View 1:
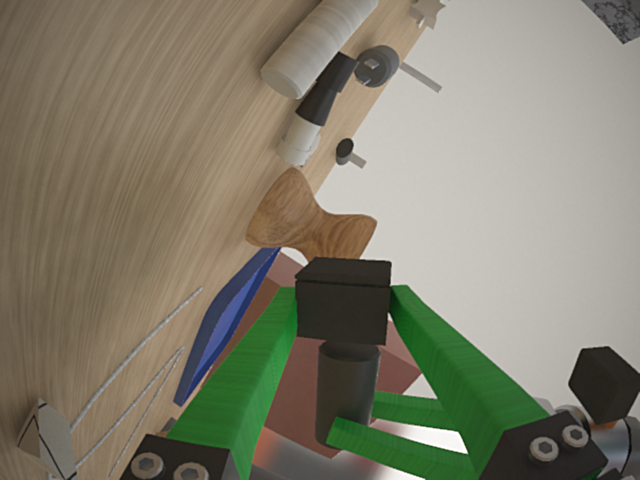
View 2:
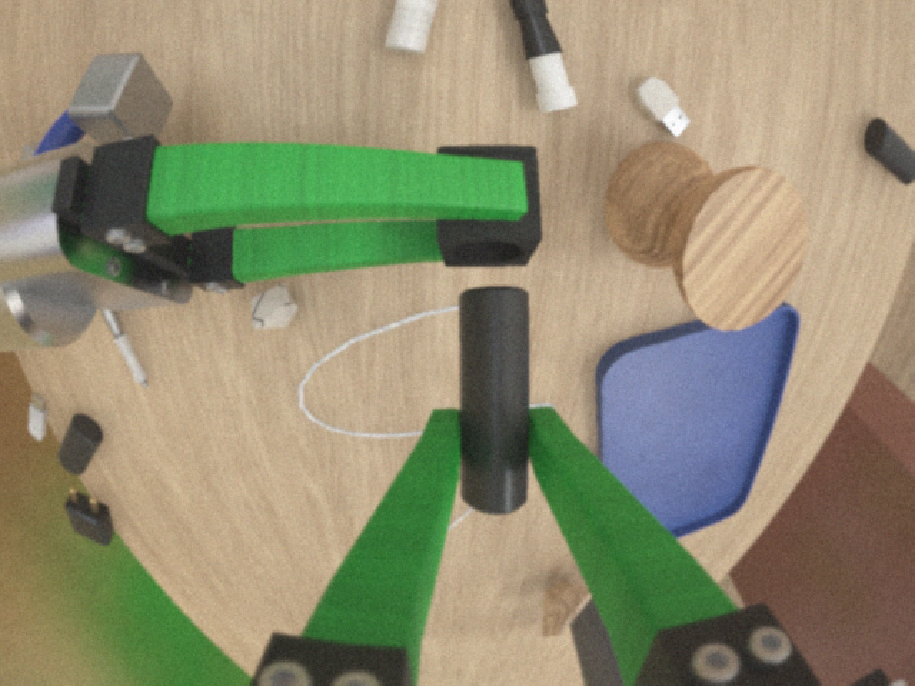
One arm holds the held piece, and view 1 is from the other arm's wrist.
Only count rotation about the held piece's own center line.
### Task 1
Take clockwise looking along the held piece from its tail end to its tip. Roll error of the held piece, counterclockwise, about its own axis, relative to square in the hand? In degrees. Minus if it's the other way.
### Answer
-5

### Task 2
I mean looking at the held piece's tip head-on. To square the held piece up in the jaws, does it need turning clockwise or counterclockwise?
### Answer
Clockwise
